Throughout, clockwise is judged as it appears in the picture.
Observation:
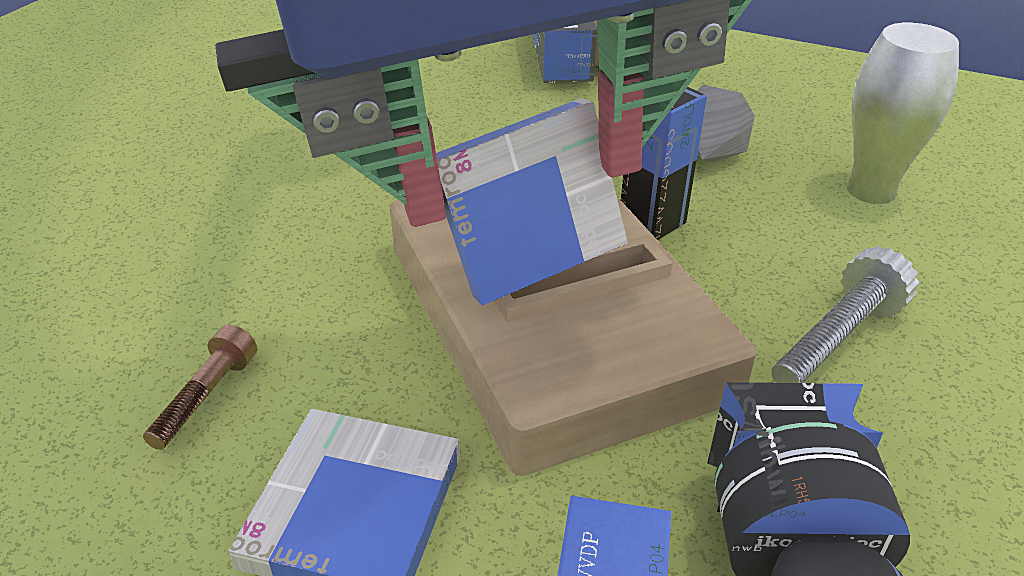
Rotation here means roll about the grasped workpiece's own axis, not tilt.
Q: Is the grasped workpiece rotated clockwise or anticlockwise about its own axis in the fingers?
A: Anticlockwise
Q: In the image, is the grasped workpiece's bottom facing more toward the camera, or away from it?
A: Away
